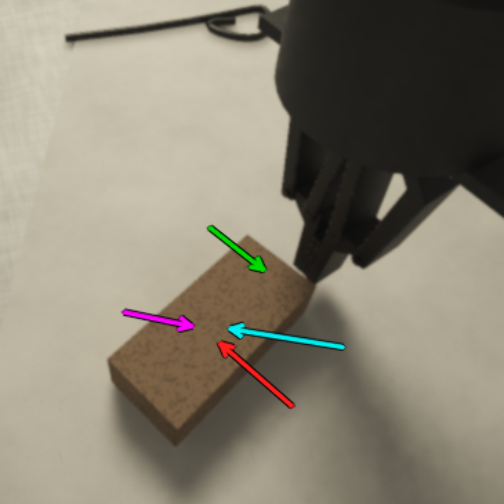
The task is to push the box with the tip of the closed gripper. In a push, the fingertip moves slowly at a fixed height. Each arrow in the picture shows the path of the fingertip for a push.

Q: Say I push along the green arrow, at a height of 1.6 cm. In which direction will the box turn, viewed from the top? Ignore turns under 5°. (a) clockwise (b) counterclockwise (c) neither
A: a
